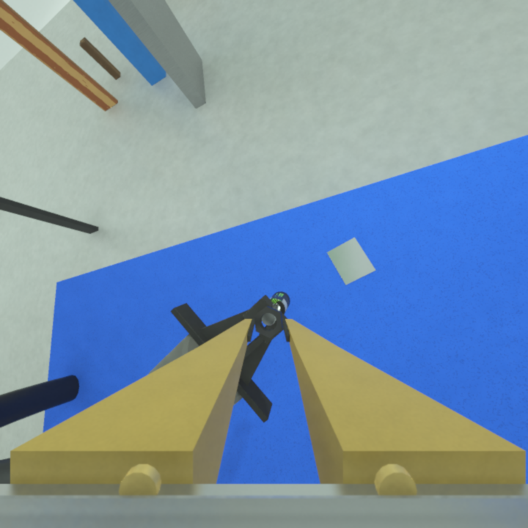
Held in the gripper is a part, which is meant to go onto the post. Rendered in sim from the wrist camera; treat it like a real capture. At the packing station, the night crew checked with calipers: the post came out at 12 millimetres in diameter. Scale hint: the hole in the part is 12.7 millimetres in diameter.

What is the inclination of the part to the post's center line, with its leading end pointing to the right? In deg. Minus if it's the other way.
-4.3
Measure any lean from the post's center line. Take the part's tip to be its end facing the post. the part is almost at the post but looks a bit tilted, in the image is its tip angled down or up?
its tip is angled down.
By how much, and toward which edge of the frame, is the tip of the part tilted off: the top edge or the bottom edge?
11.8° toward the bottom edge
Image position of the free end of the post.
[268, 318]
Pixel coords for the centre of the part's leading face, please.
[269, 320]
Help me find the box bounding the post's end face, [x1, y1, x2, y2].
[261, 311, 275, 325]
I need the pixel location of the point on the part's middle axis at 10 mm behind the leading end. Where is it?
[268, 322]
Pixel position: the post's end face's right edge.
[275, 318]
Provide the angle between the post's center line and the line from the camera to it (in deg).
21.4
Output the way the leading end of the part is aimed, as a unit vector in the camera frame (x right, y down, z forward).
[0.13, 0.14, 0.98]
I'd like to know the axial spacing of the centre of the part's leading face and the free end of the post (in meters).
0.0056
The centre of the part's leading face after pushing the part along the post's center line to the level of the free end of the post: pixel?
[271, 318]
